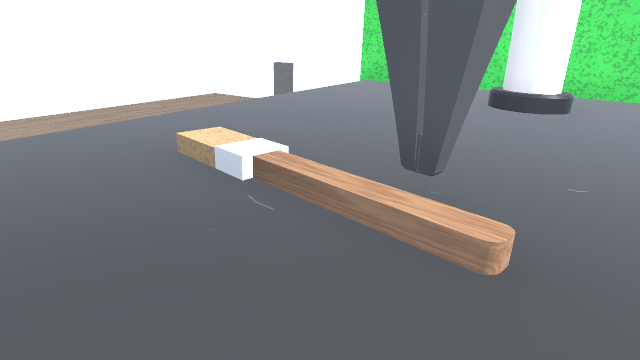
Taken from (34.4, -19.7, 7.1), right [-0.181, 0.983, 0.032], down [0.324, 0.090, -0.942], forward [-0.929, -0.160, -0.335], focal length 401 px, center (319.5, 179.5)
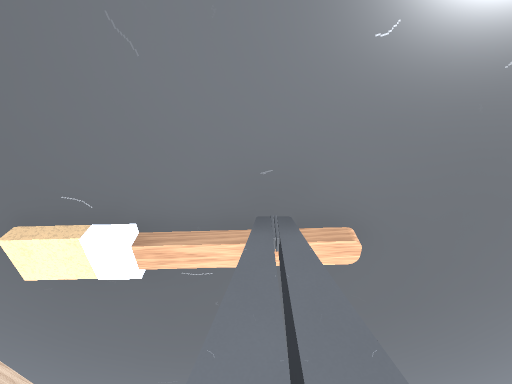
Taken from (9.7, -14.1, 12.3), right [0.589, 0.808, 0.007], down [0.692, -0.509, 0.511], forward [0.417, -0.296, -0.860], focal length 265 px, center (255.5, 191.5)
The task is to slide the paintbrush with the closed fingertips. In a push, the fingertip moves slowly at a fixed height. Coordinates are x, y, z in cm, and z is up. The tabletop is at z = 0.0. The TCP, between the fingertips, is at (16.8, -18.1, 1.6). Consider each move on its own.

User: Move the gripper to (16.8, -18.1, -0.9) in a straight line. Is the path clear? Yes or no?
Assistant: No

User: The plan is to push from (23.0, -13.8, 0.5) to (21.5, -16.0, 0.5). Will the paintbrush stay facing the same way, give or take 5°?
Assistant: Yes

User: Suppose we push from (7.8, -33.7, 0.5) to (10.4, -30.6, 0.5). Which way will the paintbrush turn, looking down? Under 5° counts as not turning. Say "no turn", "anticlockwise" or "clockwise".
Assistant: no turn

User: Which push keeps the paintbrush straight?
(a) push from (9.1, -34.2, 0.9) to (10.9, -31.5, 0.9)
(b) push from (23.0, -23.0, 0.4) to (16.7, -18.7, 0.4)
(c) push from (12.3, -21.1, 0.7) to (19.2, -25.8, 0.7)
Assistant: (a)

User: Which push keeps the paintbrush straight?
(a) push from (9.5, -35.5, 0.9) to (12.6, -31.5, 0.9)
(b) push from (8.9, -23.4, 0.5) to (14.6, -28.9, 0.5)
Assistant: (a)

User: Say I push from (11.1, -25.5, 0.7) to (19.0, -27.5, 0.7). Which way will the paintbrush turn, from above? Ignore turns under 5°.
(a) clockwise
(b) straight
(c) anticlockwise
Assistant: c

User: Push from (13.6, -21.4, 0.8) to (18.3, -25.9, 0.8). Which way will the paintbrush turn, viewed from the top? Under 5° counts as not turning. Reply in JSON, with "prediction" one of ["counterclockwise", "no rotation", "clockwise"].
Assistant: {"prediction": "clockwise"}

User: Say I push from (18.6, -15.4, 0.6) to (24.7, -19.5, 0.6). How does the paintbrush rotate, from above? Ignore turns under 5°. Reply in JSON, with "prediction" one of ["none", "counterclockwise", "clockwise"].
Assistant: {"prediction": "clockwise"}

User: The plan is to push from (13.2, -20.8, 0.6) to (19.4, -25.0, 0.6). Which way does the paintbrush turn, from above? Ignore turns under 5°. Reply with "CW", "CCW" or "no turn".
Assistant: CW

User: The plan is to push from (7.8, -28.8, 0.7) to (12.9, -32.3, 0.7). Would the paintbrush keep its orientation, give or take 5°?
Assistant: No
